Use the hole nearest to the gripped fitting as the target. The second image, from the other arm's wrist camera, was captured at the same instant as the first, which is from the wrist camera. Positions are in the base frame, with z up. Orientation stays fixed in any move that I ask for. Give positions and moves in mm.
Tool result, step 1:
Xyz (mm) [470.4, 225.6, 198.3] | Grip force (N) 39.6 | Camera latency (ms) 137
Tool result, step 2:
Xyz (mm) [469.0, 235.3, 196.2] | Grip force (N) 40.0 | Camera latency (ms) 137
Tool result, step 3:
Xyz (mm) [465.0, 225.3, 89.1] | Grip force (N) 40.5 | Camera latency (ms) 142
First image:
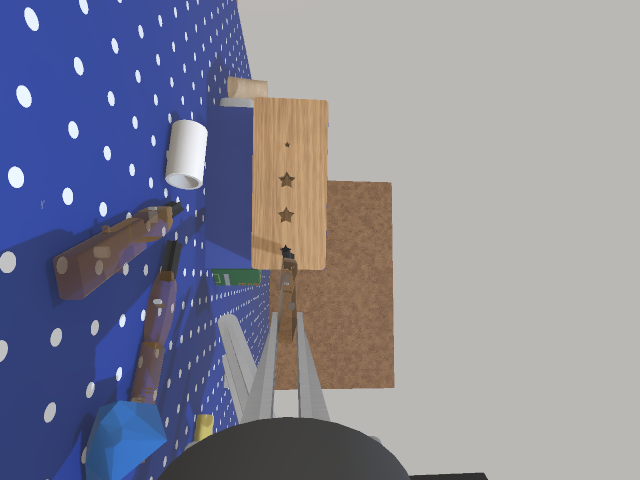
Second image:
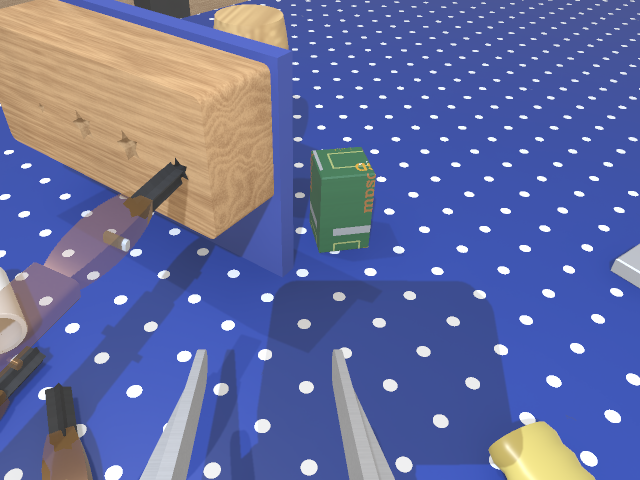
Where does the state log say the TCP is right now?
[465.0, 225.3, 89.1]
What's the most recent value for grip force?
40.5 N
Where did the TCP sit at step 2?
[469.0, 235.3, 196.2]
